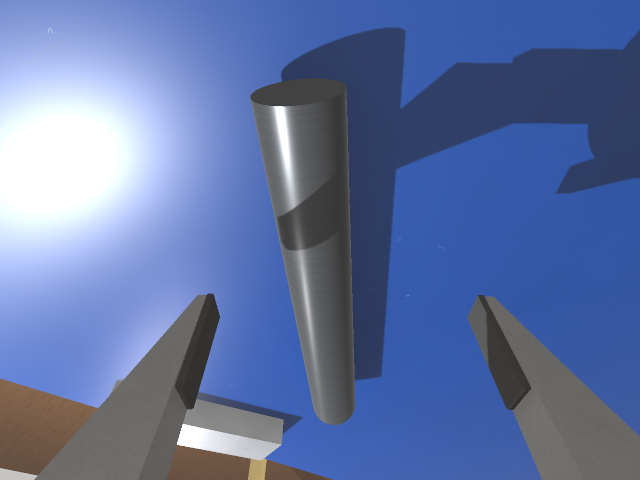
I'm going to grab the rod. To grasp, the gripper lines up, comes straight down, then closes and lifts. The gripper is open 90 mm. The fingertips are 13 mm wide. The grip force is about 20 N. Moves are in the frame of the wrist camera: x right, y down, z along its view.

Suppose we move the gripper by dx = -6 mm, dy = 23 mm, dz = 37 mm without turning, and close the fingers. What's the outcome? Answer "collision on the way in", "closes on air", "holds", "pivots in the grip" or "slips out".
closes on air

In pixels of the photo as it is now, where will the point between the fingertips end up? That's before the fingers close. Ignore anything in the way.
[326, 338]

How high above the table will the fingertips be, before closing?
35 mm
